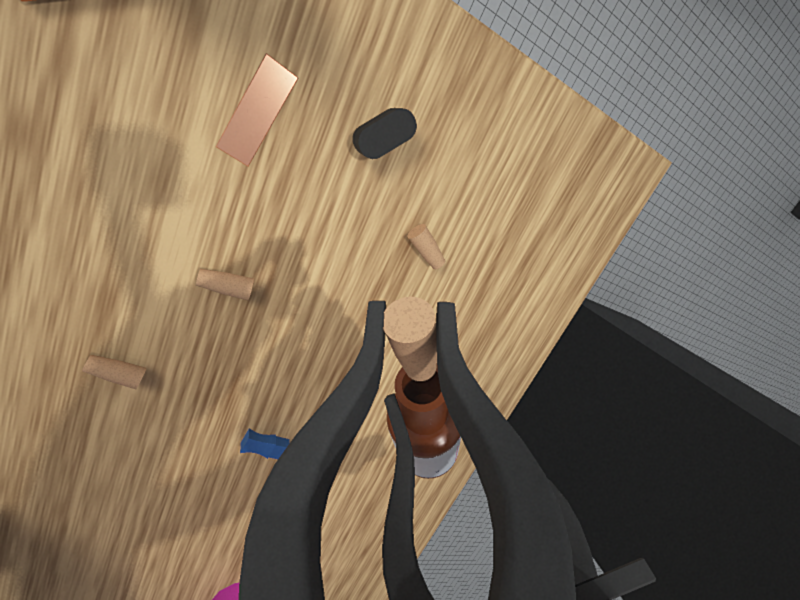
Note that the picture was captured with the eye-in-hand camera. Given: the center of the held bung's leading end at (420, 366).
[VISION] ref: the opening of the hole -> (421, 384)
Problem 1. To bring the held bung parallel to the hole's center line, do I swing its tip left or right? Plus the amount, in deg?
4° left
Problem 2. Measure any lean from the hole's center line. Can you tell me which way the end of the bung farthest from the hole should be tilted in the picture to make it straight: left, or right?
Right
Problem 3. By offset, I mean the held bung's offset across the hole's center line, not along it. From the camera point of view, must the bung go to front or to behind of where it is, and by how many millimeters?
To front, 1.8 mm
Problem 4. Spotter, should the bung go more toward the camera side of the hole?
Yes
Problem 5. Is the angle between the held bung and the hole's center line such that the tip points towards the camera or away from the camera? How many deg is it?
1° towards
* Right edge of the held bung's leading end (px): (436, 364)
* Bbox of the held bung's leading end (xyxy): [405, 351, 436, 381]
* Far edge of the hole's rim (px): (420, 365)
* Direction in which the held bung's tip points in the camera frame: [0.15, 0.55, 0.82]
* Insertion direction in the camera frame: [0.08, 0.53, 0.84]
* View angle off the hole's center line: 20°
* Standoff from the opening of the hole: 12.7 mm
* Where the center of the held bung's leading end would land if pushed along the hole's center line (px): (421, 379)
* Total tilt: 4°
